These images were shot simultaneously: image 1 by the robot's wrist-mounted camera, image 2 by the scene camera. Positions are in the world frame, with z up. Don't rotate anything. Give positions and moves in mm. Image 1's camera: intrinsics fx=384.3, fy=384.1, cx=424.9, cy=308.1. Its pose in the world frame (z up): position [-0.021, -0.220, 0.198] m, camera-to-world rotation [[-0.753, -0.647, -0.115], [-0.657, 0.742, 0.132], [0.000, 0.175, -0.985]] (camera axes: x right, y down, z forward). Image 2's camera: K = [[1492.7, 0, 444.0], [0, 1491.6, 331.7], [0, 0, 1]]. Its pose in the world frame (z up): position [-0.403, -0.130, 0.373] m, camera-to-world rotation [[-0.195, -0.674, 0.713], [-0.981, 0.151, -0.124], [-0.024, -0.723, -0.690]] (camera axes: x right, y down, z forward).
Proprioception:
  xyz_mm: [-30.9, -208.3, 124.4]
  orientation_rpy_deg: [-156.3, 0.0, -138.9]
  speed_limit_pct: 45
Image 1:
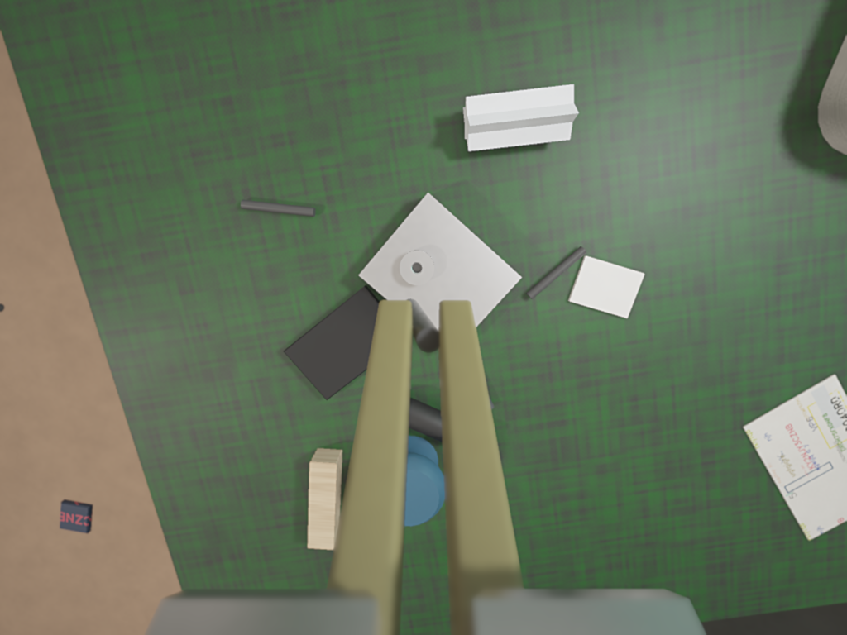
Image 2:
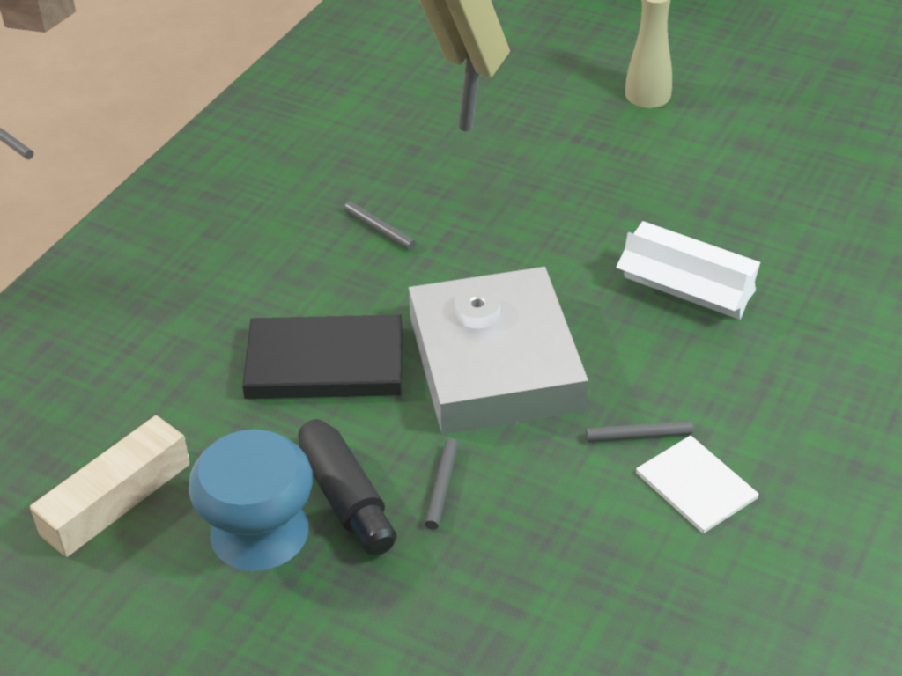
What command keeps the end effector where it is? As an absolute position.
[-30.9, -208.3, 124.4]
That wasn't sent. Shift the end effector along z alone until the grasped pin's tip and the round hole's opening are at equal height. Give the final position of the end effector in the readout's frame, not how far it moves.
[-30.9, -208.3, 46.6]
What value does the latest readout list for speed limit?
45%
